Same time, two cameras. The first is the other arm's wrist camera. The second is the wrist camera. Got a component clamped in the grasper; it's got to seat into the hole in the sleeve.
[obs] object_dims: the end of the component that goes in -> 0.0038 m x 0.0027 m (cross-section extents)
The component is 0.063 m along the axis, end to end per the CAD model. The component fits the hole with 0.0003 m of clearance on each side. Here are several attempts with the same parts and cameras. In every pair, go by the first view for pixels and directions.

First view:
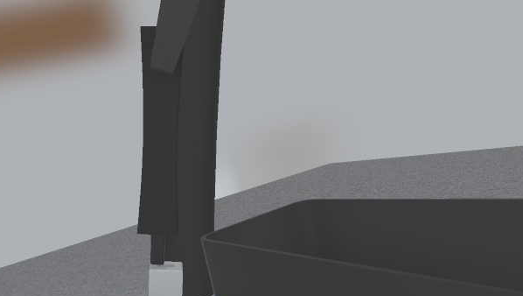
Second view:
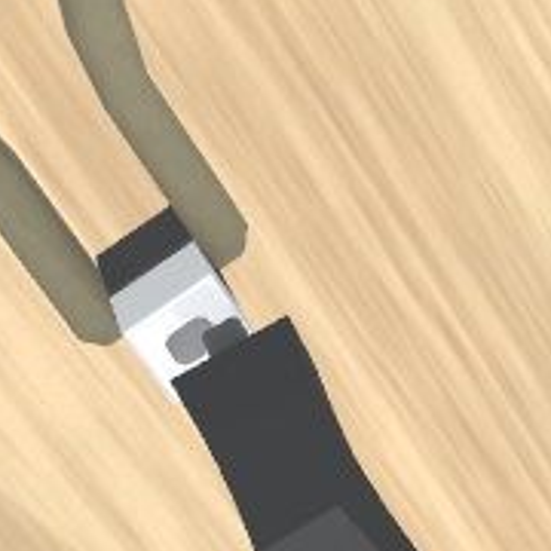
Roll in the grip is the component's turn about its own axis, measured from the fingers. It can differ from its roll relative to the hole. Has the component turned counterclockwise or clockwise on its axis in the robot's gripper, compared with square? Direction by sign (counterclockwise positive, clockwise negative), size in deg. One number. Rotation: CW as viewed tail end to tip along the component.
-10
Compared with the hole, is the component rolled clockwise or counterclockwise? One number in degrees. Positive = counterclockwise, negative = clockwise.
-5
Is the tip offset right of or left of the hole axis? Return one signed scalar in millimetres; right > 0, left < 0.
-2.5
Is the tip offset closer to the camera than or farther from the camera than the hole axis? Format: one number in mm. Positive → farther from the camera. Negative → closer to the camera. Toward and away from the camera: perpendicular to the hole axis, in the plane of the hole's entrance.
1.2
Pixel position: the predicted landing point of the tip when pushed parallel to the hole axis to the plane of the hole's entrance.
(157, 263)

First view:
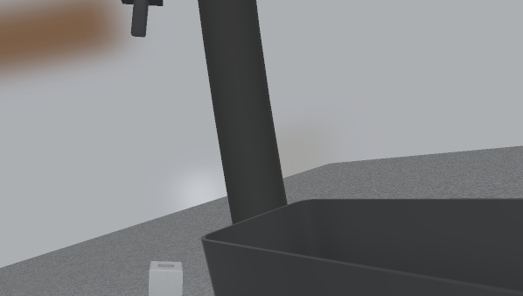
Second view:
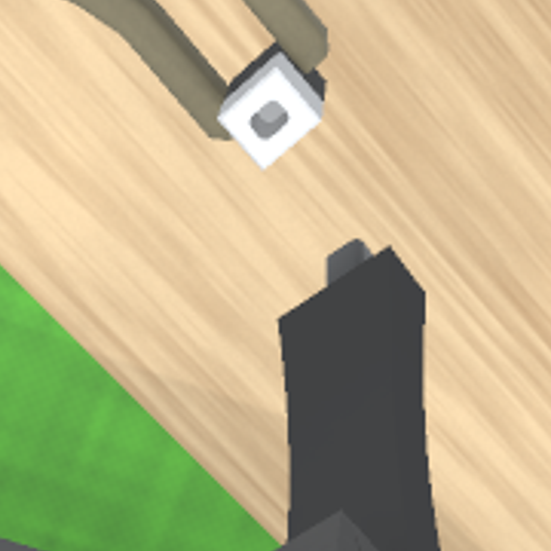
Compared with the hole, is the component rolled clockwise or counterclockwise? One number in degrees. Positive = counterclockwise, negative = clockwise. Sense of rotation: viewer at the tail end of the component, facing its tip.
-5
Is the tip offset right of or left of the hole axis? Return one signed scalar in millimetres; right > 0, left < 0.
-9.0
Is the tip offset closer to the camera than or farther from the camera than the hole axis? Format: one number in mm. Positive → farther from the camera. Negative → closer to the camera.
5.5
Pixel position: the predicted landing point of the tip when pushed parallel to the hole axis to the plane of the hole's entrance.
(134, 258)

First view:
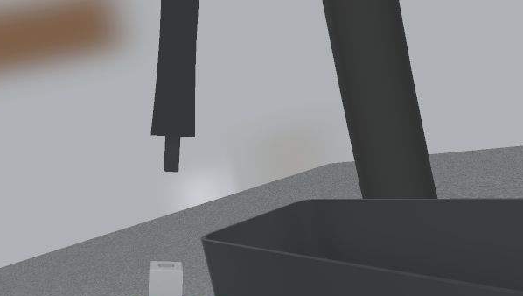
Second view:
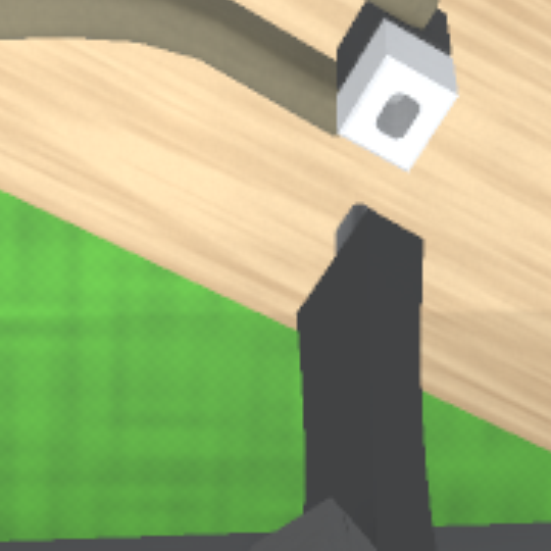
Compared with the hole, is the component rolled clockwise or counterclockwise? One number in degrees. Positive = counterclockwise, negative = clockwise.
-1
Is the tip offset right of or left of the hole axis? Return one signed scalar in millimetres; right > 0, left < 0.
0.6
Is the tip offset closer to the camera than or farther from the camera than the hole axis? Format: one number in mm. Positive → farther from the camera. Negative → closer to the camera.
-4.6
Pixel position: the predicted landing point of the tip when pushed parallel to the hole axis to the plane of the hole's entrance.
(168, 270)
